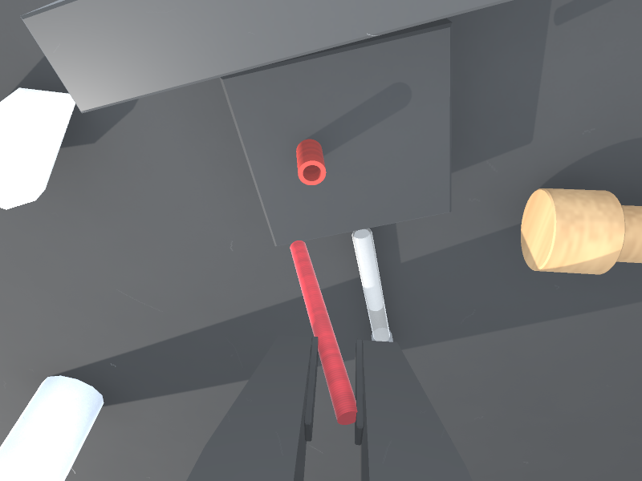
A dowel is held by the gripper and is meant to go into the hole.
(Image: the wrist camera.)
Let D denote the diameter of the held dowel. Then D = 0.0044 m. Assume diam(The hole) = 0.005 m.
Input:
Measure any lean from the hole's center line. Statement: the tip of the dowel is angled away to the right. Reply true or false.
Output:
false

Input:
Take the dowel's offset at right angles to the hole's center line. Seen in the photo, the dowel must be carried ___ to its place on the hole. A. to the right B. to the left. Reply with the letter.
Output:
A

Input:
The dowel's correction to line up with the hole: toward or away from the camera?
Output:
Toward

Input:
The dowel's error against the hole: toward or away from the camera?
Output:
Away

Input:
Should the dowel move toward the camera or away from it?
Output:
toward
